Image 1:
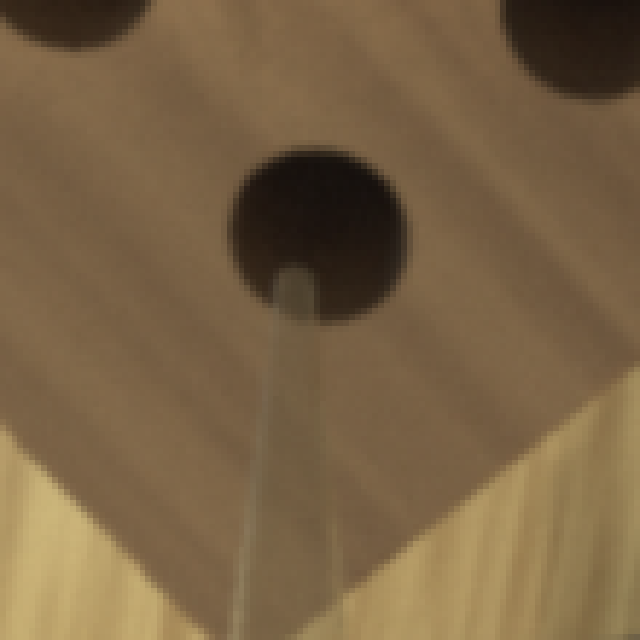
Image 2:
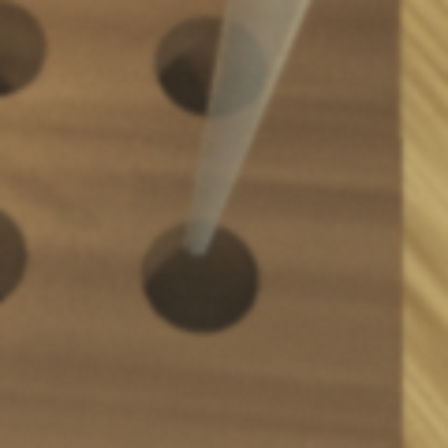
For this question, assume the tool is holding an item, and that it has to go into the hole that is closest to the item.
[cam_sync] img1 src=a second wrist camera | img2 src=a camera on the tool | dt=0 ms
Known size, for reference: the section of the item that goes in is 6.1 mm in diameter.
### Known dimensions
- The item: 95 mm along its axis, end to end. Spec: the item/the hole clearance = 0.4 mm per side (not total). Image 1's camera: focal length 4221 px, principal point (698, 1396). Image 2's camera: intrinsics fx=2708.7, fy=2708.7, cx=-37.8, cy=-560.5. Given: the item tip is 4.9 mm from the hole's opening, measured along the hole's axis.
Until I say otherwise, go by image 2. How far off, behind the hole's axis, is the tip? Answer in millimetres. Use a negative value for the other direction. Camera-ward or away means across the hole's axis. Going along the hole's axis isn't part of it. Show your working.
Image 2: tip at (195, 244), hole at (200, 276)
Image 1: tip at (295, 281), hole at (319, 236)
Let g be the gap along the axis, d the offset away from image 2's camera, and s the offset to the right in image 2
s ≈ -0.5 mm
In image 2 it looks 1.7 mm out along the axis: 0.41 g + 0.91 d = 1.7
In image 1 it looks 1.7 mm out along the axis: 0.37 g - 0.72 d + 0.6 s = 1.7
Solving: g = 4.8 mm, d = -0.3 mm
So: -0.3

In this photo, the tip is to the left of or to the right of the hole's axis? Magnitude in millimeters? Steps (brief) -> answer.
Tip at (195, 244), hole at (200, 276)
Gap along the axis ≈ 4.9 mm
Pushed straight in, it lands at (191, 280)
Its miss has a component of 7.9 px to the left
Scale that way ≈ 17.34 px/mm
Offset = 7.9 / 17.34 = 0.5 mm
So: 0.5 mm left

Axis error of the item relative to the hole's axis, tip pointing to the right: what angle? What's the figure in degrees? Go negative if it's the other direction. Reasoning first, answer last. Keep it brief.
Tip at (195, 244)
20 mm back along its center line: (245, 73)
If it were straight, that would be at (212, 76)
The difference has a component of 32.6 px to the right
At about 19.7 px/mm, that's 32.6 / 19.7 = 1.7 mm
Its back end leans asin(1.7 / 20) = 5° that way, so its tip points to the left
So: -5

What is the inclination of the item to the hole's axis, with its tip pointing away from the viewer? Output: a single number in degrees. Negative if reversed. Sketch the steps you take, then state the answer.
If it were straight, the item would be seen about 25° from end-on
It's seen about 26° from end-on
Its back end leans 26 - 25 = 1° away from the viewer, so its tip points toward the viewer
So: -1
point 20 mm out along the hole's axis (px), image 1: (276, 455)
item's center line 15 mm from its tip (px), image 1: (292, 470)
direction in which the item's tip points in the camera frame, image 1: [-0.07, -0.63, 0.77]
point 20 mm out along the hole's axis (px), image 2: (217, 116)
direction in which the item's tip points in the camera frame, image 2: [-0.06, 0.66, 0.75]
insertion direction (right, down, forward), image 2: [0.02, 0.65, 0.76]
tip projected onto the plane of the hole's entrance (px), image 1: (305, 232)
